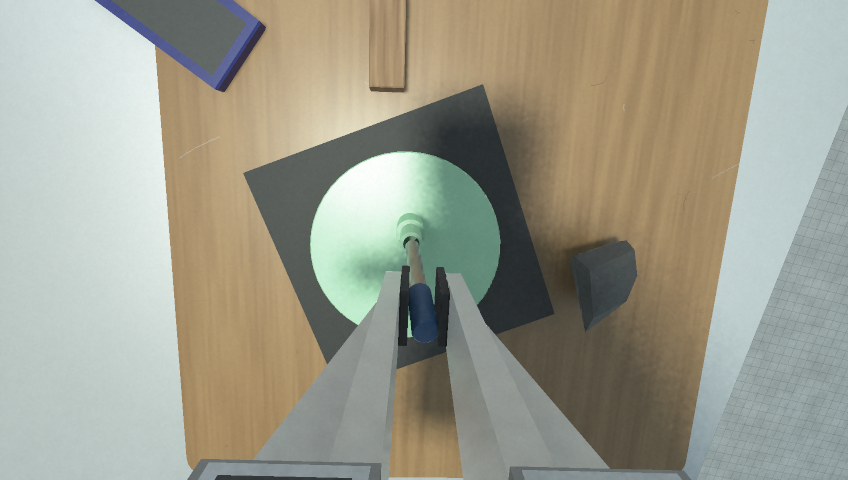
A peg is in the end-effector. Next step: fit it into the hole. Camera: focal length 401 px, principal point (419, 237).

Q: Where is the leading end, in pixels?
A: (412, 246)

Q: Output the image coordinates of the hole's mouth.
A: (411, 243)

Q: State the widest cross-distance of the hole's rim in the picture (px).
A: 16 px

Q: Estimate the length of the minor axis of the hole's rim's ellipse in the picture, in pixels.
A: 16 px

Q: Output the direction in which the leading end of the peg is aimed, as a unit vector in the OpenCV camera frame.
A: [-0.08, -0.39, 0.92]

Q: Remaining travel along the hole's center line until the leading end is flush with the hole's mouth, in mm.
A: Hard to tell when looking along the axis: about 9 to 27 mm. A look from the side would settle it.

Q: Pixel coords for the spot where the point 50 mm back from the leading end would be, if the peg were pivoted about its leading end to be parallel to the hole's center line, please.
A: (415, 285)

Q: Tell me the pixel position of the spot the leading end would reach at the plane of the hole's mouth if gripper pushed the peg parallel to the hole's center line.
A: (411, 240)

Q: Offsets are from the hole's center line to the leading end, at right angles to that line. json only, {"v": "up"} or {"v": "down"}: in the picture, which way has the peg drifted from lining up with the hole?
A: {"v": "up"}

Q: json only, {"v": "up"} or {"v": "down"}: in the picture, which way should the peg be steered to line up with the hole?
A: {"v": "down"}

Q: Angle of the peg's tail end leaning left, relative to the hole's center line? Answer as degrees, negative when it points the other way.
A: -3

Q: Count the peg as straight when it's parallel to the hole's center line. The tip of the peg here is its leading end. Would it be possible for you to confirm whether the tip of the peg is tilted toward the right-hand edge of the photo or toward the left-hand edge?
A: It is tilted toward the left-hand edge.

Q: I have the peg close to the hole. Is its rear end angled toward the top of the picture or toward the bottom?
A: Bottom

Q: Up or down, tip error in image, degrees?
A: Up 13°
